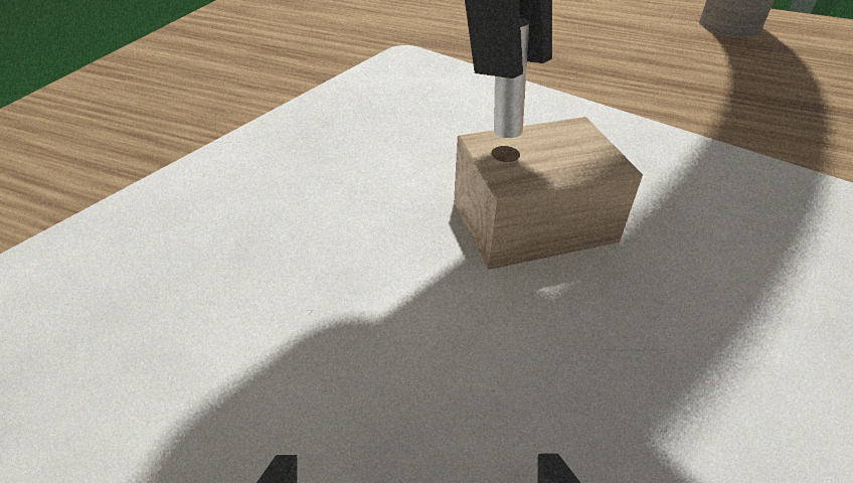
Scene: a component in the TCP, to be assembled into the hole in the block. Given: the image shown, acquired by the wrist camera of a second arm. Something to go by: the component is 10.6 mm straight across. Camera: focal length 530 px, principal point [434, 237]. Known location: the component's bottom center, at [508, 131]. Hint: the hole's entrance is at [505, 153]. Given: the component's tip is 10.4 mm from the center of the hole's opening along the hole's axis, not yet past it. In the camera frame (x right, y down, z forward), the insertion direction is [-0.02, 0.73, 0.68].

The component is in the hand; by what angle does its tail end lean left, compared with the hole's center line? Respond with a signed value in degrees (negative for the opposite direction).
4

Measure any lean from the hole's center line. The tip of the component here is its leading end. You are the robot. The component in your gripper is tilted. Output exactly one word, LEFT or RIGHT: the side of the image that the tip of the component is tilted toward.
RIGHT

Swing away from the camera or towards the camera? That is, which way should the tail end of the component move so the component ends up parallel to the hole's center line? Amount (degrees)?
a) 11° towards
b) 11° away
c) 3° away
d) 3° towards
d

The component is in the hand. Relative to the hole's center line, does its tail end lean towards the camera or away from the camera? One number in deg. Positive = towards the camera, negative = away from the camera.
-3
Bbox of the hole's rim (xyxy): [491, 145, 520, 162]
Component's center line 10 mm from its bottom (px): [509, 105]
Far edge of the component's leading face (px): [509, 124]
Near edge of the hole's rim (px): [504, 162]
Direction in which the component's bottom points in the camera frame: [0.05, 0.78, 0.63]
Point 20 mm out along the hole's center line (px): [511, 106]
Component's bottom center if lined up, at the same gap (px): [508, 130]
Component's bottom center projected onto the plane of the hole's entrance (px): [505, 154]
